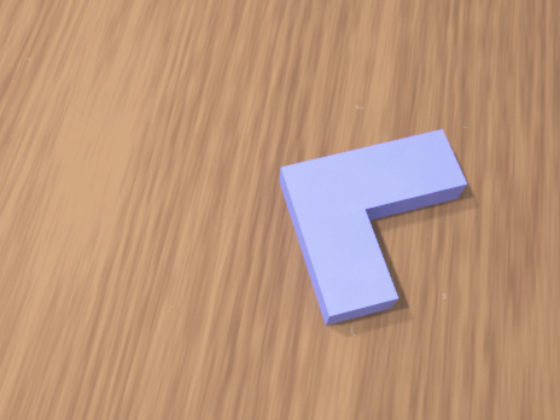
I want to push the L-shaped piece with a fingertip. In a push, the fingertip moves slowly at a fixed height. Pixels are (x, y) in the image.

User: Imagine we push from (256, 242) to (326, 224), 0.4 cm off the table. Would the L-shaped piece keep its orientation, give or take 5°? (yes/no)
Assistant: yes
